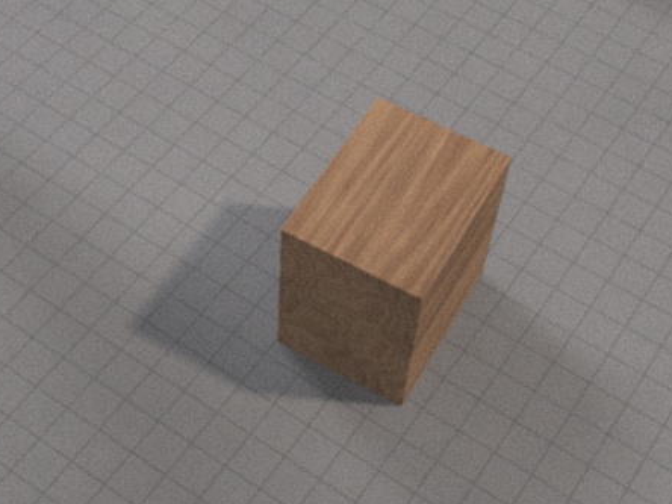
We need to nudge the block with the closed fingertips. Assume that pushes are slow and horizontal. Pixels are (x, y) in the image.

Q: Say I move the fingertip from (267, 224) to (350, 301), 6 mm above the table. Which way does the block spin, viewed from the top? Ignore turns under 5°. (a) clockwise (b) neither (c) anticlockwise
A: c
